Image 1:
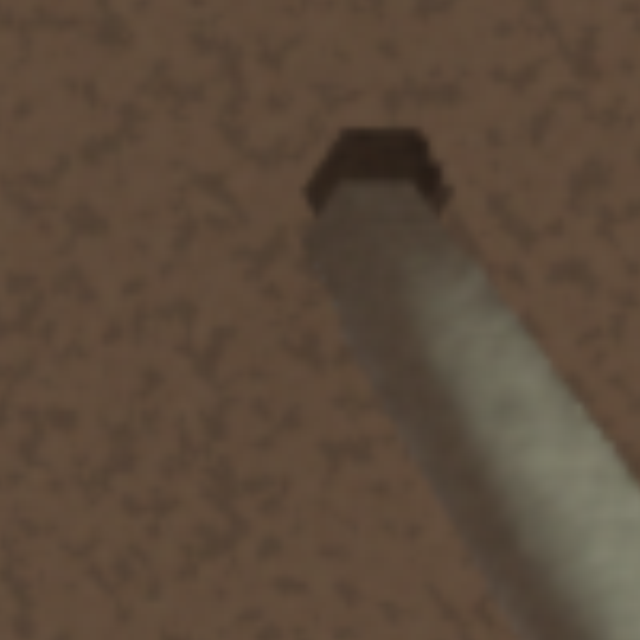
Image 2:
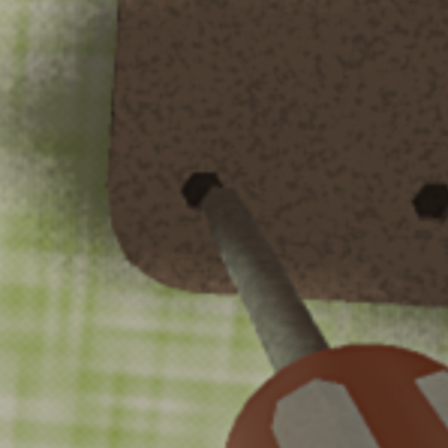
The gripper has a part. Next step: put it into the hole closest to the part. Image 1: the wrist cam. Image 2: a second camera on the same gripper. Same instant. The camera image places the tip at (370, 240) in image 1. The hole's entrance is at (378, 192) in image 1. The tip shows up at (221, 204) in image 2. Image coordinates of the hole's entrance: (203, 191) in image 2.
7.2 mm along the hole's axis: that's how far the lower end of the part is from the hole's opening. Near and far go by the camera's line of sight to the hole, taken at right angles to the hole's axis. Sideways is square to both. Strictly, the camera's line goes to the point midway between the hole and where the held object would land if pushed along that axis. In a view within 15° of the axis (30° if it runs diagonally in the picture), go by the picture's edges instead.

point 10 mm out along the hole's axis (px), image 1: (428, 254)
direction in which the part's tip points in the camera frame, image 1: [0.02, -0.24, 0.97]
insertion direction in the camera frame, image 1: [-0.02, -0.24, 0.97]
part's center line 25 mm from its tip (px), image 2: (250, 261)

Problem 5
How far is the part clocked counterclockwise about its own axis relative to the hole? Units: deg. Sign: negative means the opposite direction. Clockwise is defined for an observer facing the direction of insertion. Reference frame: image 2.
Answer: 0

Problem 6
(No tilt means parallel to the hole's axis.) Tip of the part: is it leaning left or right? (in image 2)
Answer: Left.

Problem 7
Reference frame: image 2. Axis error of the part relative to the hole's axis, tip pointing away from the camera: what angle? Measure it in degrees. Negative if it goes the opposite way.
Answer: -1
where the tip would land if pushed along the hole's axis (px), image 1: (336, 196)
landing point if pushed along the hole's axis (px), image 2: (215, 190)

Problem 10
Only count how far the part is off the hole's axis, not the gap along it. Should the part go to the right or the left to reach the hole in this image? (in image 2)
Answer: The left

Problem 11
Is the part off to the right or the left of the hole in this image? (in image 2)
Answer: The right
